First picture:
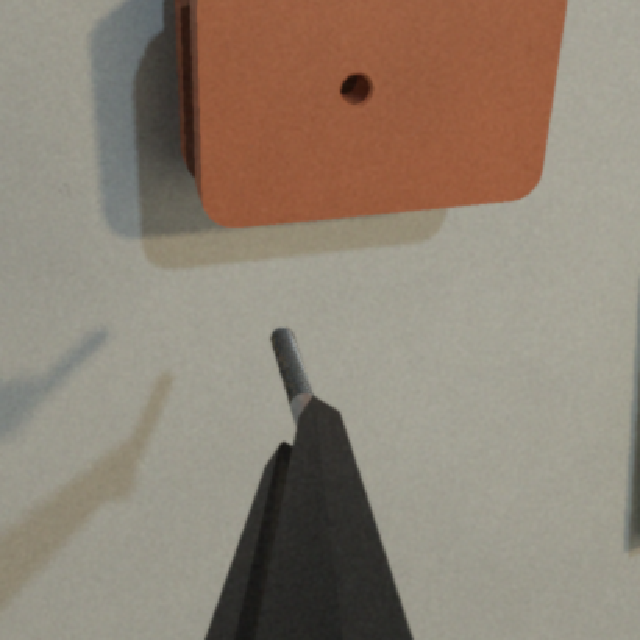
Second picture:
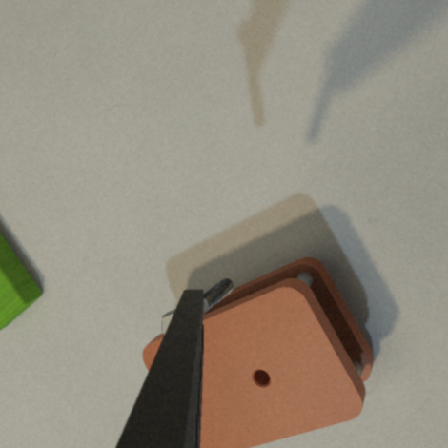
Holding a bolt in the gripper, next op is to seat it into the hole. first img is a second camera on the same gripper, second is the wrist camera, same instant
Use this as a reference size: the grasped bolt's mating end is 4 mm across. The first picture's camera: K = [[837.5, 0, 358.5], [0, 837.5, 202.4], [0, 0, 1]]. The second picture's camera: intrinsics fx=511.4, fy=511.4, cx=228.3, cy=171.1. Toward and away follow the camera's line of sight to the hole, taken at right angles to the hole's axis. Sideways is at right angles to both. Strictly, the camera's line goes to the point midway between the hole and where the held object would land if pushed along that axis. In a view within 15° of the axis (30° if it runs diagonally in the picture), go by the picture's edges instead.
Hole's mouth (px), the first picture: [356, 90]
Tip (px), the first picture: [281, 336]
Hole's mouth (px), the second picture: [261, 378]
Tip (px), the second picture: [227, 285]
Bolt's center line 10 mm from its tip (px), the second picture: [212, 296]
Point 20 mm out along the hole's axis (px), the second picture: [238, 417]
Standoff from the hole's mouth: 19.3 mm
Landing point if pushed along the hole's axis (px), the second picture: [251, 260]
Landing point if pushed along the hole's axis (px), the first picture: [256, 280]

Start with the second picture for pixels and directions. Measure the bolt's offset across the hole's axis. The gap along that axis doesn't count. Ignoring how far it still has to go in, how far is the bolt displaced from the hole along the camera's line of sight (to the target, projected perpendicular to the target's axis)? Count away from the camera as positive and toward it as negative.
-31.3 mm

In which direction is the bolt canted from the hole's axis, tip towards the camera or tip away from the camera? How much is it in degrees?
Away, 5°

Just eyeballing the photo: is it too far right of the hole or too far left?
It's too far left.

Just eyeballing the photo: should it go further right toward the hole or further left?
It should go further right.

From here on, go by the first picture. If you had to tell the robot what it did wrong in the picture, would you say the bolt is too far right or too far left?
I'd say it's too far left.

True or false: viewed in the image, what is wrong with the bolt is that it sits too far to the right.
False
